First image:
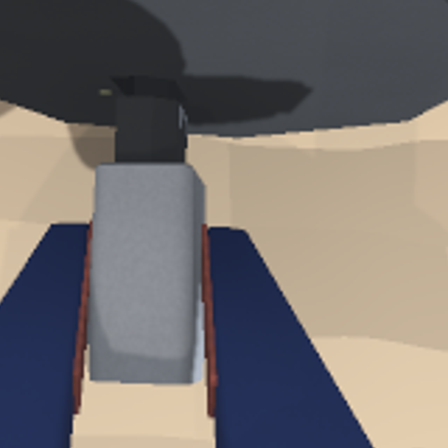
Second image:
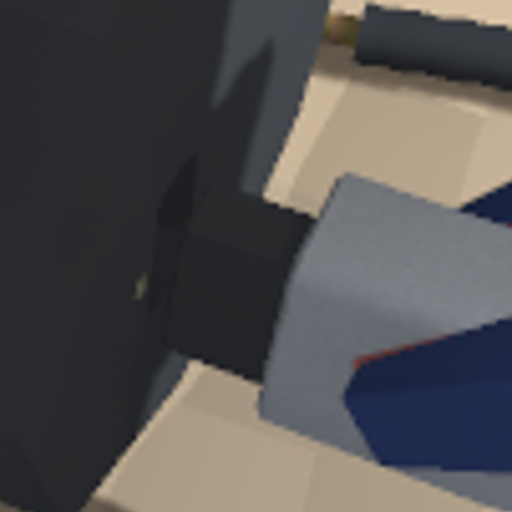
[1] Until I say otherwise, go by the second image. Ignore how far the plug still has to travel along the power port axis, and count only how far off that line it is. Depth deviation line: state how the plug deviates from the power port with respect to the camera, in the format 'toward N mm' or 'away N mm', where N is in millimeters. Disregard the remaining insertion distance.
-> away 2.2 mm

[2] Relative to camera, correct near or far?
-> Near

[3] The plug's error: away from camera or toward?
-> Away from the camera.

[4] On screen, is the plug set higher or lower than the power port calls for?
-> lower

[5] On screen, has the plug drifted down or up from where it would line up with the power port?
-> Down
